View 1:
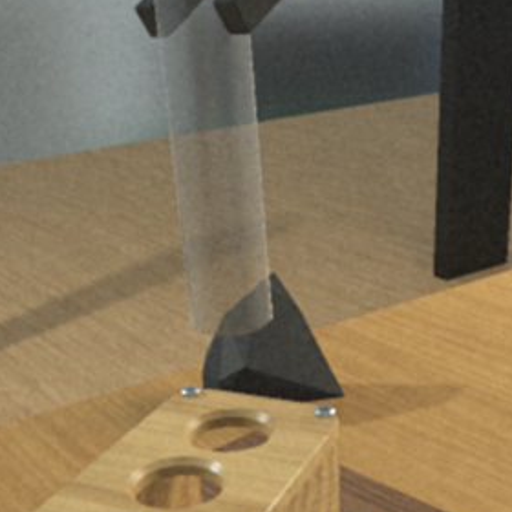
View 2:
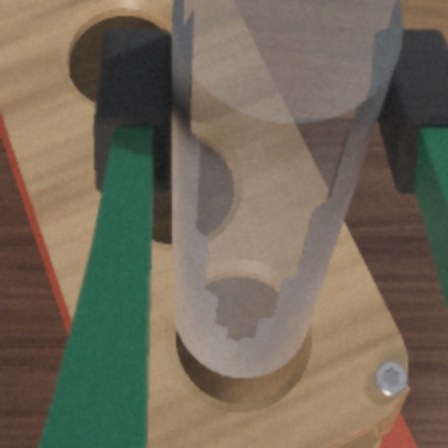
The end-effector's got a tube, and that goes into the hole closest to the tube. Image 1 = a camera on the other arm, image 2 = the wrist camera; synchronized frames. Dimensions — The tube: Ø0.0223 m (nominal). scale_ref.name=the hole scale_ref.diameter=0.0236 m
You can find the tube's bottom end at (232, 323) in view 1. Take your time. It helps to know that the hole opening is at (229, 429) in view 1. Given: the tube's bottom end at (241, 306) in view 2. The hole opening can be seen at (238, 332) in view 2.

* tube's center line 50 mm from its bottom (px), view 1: (214, 137)
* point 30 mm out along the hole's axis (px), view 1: (223, 331)
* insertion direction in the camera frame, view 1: [0.05, 0.90, 0.43]
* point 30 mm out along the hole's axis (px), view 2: (237, 283)
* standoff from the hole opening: 31 mm
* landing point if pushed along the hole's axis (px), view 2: (242, 355)
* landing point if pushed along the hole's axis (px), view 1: (238, 424)

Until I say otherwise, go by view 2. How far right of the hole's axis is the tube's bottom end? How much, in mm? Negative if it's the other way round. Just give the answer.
1

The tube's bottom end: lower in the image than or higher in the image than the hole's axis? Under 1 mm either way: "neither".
lower

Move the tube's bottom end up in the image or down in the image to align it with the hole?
up

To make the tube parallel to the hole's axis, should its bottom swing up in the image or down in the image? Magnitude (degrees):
0°

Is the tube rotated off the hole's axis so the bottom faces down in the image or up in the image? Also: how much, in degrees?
0°

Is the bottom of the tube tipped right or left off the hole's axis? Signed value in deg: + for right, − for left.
-3

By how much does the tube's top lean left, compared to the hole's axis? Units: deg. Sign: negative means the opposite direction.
-3

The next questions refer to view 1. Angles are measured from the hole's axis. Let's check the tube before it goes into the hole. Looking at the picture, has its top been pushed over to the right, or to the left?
Left
